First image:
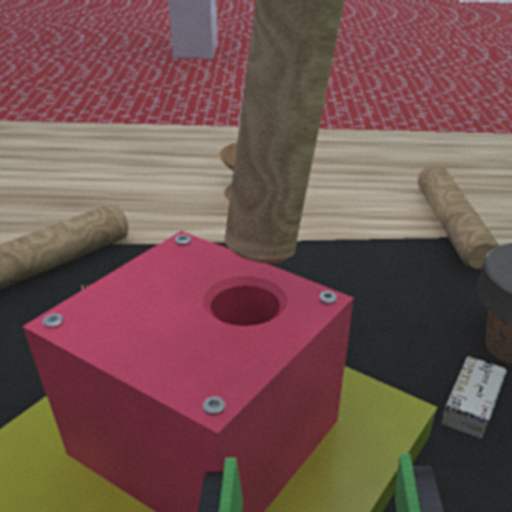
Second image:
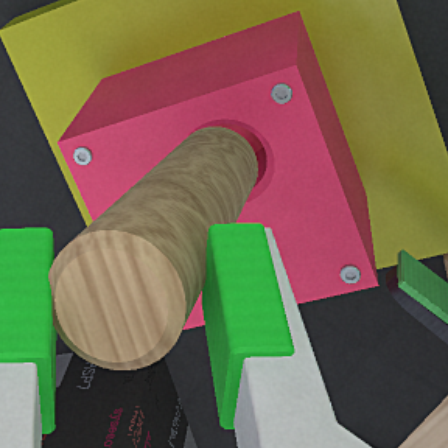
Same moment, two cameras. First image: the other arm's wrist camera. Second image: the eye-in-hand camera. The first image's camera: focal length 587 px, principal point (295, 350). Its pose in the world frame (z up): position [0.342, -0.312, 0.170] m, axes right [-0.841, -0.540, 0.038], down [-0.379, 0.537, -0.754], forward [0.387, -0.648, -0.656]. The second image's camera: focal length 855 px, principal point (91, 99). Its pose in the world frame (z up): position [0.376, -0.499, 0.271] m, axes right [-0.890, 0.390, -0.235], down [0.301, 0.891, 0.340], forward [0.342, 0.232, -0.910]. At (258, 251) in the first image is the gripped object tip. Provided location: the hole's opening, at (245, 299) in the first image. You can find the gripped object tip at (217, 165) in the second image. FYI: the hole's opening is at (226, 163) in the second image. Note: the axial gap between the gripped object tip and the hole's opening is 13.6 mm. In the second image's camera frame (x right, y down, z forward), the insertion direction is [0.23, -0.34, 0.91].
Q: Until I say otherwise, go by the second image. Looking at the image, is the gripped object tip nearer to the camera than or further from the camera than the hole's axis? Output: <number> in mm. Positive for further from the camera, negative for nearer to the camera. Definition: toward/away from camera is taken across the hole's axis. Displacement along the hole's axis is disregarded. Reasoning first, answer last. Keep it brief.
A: The second image: tip at (217, 165), hole at (226, 163)
The first image: tip at (258, 251), hole at (245, 299)
Let g be the gap along the axis, d the offset away from the second image's camera, and s the offset to the right in the second image
s ≈ -2.1 mm
In the second image it looks 1.1 mm out along the axis: 0.42 g + 0.91 d + 0.01 s = 1.1
In the first image it looks 13.2 mm out along the axis: 0.81 g - 0.2 d - 0.55 s = 13.2
Solving: g = 13.6 mm, d = -5.1 mm
Answer: -5.1

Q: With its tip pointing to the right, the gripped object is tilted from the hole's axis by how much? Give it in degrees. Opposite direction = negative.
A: 5

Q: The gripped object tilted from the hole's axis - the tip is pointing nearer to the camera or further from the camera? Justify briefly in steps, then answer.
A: If it were straight, the gripped object would be seen about 25° from end-on
It's seen about 14° from end-on
Its back end leans 25 - 14 = 11° nearer to the camera, so its tip points further from the camera
Answer: Further

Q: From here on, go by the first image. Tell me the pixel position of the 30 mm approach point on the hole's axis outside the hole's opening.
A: (243, 203)

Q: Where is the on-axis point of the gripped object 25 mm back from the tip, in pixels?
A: (273, 160)

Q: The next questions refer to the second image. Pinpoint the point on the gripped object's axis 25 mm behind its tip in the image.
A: (199, 189)

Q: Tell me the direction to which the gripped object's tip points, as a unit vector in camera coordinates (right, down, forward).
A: [0.29, -0.12, 0.95]

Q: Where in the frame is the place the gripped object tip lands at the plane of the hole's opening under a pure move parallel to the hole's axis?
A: (222, 143)

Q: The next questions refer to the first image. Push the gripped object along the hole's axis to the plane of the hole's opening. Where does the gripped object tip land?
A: (258, 292)
